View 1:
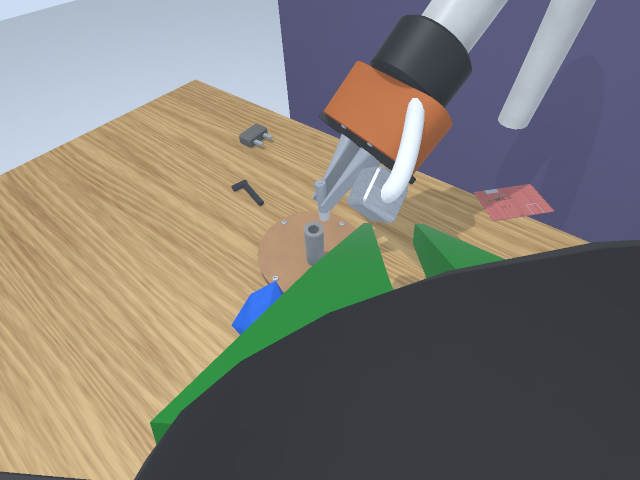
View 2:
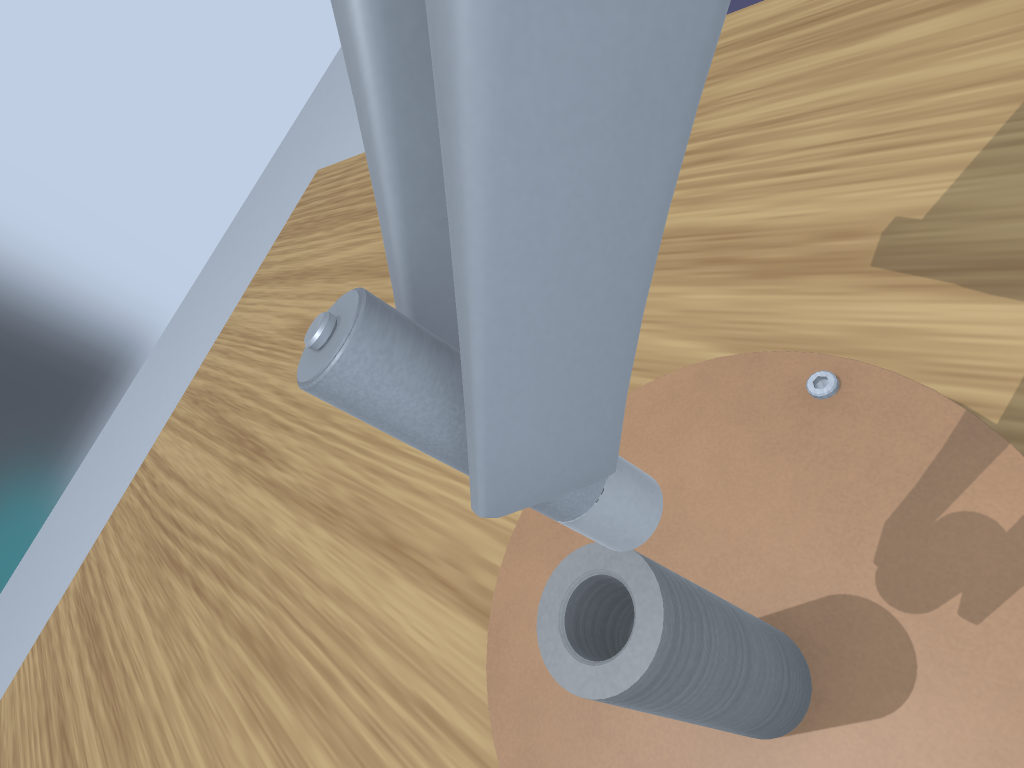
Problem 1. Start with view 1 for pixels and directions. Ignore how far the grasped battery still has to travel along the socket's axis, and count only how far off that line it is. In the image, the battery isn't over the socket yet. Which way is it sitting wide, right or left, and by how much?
Right, 12 mm
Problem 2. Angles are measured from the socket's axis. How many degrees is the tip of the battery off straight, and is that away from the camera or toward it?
4.2°, toward the camera
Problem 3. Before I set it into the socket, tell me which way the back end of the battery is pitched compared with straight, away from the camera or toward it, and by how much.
Away from the camera by 4.2°
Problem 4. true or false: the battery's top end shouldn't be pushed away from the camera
true
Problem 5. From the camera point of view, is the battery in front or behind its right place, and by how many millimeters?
Behind, 8 mm
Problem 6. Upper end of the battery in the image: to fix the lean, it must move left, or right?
right
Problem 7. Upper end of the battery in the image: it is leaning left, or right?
left
